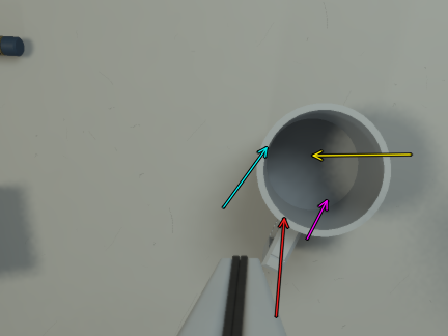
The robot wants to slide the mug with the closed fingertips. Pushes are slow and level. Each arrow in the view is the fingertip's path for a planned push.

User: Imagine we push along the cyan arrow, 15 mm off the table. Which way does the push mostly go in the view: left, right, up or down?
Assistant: up

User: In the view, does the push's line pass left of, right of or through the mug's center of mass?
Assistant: Left of it

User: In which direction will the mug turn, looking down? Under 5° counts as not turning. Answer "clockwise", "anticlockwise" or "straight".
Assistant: clockwise
